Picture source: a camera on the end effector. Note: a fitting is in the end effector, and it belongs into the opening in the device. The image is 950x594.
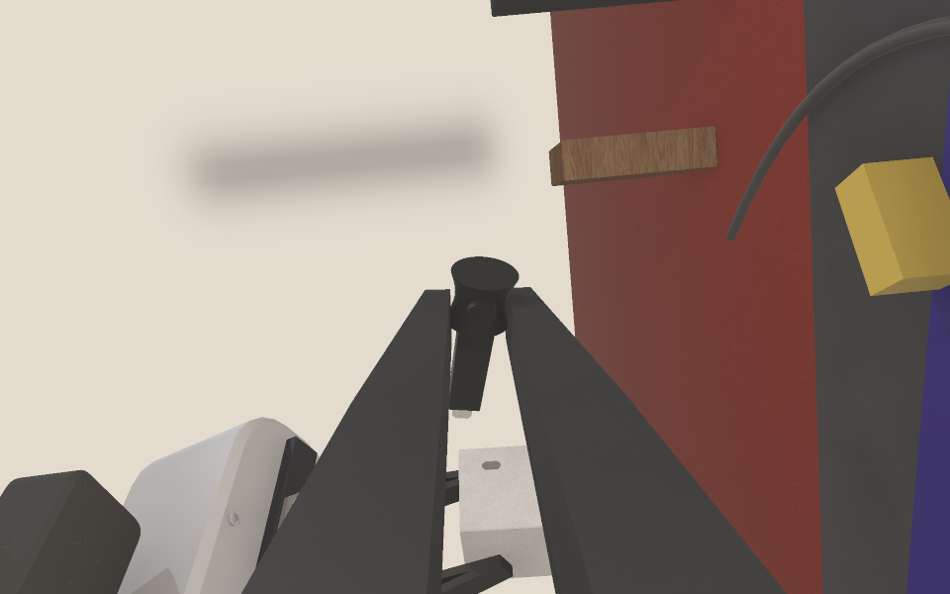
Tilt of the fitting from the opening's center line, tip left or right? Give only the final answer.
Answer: Left

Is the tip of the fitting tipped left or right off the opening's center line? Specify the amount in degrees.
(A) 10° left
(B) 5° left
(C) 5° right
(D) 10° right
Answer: A

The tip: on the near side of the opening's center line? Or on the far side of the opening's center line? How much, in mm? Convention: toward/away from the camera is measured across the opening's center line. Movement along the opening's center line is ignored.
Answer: 1 mm to the near side

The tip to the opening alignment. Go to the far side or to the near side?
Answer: Far side

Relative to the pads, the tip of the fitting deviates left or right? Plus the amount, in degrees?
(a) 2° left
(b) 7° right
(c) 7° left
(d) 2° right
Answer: c

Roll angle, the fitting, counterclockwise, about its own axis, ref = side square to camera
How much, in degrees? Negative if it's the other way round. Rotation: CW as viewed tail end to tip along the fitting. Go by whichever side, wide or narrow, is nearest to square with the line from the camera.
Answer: 8

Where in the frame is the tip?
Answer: (461, 414)

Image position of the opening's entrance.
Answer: (491, 465)

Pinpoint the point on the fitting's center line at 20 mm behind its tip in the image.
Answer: (470, 363)

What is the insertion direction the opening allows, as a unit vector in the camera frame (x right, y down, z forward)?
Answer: [0.07, 0.76, 0.65]

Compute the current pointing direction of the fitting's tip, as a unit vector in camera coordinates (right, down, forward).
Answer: [-0.11, 0.76, 0.64]

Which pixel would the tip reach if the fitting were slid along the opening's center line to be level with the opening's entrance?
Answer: (468, 469)
